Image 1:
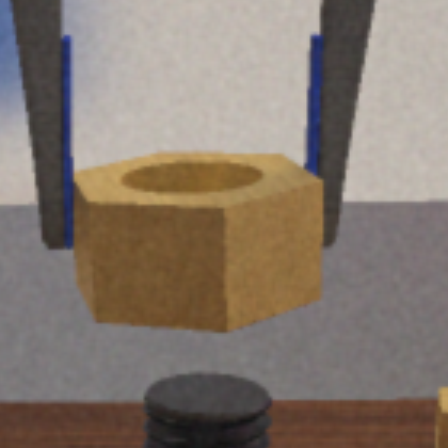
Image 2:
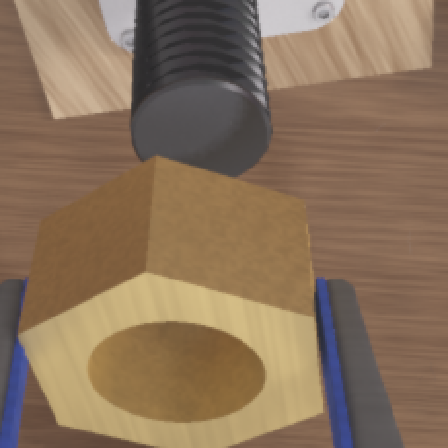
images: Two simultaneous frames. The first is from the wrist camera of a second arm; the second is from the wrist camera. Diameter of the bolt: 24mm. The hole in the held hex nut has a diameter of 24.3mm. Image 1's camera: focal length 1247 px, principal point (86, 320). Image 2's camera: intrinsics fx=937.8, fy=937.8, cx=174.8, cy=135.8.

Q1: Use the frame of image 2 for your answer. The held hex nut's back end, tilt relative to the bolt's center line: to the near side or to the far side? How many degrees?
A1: Far side, 2°
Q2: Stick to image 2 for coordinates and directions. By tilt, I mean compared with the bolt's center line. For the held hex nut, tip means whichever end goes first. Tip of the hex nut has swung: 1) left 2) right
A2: 2
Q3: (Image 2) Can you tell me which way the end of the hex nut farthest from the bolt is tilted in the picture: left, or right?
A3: Left
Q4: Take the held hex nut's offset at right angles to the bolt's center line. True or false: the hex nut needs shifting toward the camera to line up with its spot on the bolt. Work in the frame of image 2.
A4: True
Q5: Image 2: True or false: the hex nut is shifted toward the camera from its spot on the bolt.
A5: False
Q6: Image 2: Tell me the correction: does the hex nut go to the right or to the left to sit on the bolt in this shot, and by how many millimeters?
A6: To the right, 3 millimeters
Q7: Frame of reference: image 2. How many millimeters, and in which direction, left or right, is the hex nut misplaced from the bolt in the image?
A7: 3 mm, left
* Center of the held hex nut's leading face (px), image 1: (194, 291)
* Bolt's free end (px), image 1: (207, 392)
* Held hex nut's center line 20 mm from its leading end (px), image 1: (191, 178)
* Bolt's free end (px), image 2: (200, 137)
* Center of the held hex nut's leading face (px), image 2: (182, 258)
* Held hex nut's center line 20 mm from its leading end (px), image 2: (176, 372)
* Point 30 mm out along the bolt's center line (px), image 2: (205, 276)
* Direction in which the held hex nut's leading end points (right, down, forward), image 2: [0.05, -0.68, 0.73]
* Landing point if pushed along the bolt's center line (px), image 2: (181, 165)
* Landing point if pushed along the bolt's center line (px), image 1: (192, 404)
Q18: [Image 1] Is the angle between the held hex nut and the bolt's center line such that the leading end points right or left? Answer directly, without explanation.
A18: Right
